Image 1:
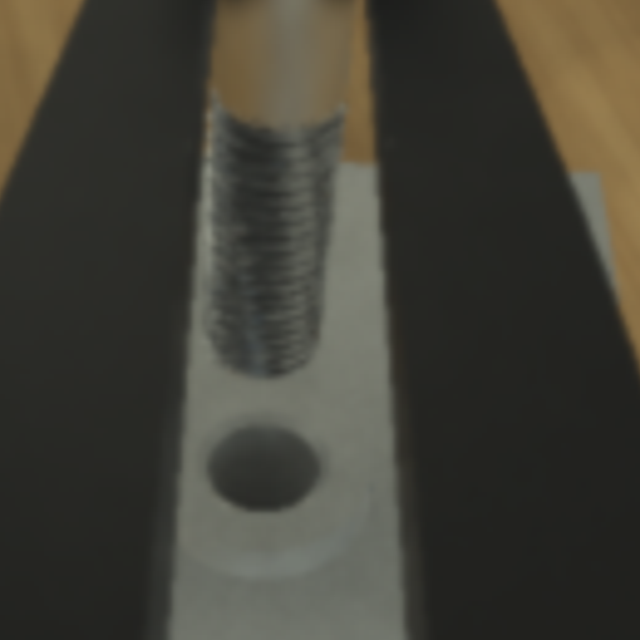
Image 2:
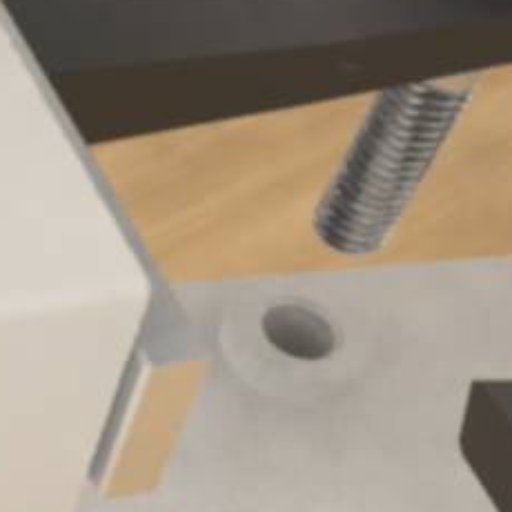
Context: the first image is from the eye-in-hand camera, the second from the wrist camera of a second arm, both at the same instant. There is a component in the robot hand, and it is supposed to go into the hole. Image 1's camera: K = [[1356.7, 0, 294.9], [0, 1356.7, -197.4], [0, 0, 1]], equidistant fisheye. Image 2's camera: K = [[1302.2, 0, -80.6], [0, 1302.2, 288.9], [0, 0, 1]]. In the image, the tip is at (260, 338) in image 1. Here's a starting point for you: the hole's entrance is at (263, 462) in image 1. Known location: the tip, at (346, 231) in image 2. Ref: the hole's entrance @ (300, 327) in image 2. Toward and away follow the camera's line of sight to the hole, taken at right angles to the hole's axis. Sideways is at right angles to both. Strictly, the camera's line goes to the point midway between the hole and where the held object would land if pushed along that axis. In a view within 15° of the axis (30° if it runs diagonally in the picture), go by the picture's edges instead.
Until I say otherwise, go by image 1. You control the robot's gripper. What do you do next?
Tilt the component's back end 3 degrees left, pivoting on its tip. Then slide it straight in.
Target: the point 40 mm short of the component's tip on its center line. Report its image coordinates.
(284, 25)
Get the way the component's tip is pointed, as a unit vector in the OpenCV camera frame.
[-0.06, 0.89, 0.45]
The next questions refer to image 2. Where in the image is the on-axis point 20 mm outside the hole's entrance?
(342, 242)
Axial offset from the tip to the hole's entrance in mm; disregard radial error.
22.3 mm
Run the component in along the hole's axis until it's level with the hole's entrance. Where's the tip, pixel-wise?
(299, 326)
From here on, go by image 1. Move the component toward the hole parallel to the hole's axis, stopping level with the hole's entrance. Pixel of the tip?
(260, 463)
